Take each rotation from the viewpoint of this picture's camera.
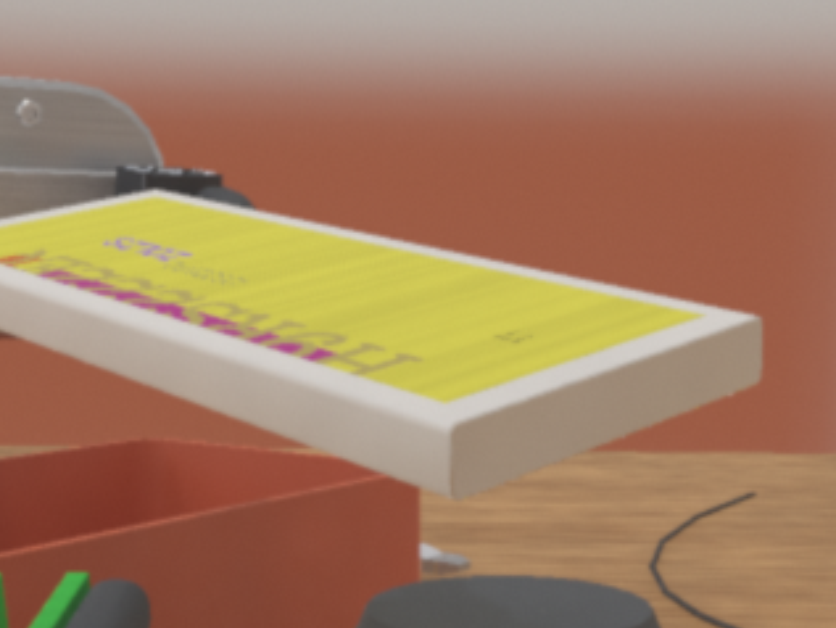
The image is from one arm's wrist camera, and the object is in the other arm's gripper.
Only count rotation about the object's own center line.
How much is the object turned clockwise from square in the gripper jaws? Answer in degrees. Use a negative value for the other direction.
-10

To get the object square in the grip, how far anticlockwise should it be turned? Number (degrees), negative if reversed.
-10
